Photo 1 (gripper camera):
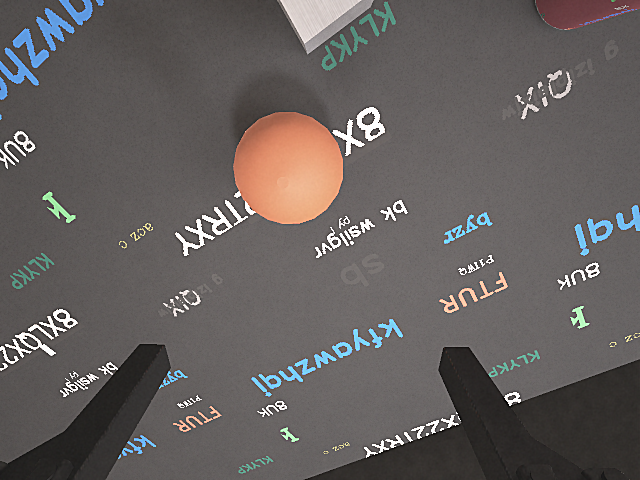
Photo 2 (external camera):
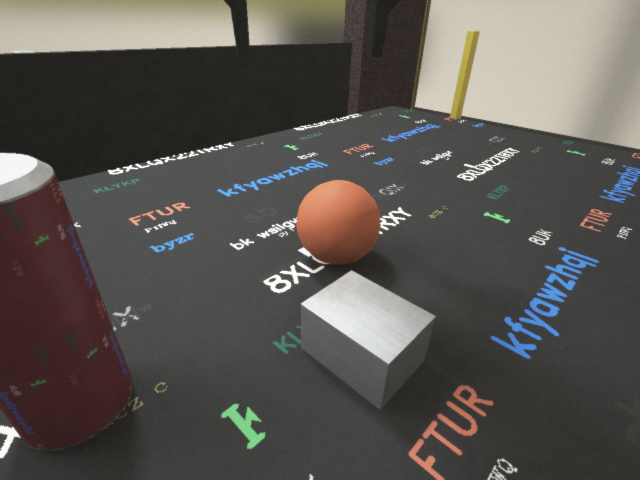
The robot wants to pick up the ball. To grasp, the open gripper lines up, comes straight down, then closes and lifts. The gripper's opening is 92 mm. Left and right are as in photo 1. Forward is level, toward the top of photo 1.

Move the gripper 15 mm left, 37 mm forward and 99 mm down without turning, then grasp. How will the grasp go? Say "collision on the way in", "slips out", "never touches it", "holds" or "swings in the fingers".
slips out
